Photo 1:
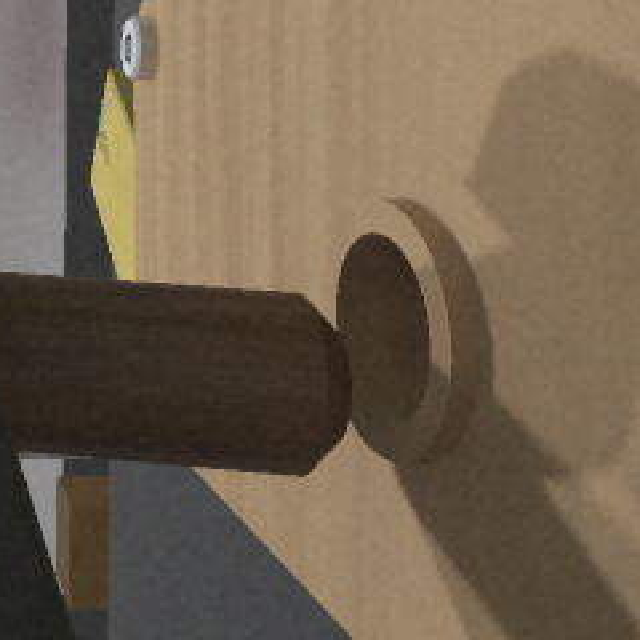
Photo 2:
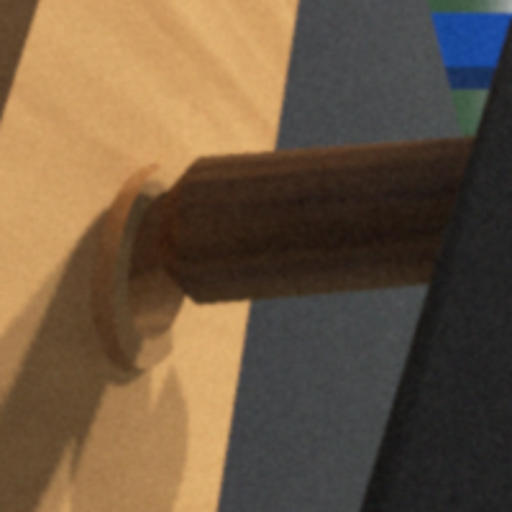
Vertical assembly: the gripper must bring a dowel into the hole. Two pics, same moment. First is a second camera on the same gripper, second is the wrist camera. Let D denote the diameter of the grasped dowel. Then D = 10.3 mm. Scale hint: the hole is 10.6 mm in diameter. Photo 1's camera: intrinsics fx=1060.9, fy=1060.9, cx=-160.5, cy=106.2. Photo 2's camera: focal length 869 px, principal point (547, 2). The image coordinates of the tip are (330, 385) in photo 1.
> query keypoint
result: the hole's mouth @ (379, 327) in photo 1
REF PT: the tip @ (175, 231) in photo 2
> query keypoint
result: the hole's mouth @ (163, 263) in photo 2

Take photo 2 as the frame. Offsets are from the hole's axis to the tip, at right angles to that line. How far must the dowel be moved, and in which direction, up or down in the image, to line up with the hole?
2 mm down

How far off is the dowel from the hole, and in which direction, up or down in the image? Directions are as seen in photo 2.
2 mm up

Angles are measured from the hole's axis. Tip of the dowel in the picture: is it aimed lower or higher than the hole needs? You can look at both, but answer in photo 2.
lower

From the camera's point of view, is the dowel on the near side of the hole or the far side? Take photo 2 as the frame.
The near side.

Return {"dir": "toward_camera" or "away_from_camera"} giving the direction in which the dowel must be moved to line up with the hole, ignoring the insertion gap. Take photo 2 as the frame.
{"dir": "away_from_camera"}

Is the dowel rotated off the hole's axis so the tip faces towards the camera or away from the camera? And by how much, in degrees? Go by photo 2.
towards, 5 degrees

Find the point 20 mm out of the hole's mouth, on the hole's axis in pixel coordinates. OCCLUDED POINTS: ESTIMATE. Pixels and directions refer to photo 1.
(21, 328)

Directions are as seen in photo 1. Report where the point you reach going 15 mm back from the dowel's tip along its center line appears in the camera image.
(65, 364)

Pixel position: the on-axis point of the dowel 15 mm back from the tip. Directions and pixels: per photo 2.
(389, 213)

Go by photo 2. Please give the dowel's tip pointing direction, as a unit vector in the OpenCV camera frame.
[-0.99, 0.06, -0.08]

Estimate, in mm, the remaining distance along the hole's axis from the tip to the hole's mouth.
2 mm

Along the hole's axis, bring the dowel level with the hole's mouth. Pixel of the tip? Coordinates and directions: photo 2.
(147, 231)

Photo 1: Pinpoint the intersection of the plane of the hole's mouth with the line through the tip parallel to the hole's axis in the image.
(366, 385)

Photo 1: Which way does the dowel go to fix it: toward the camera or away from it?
Toward the camera, 2 mm.
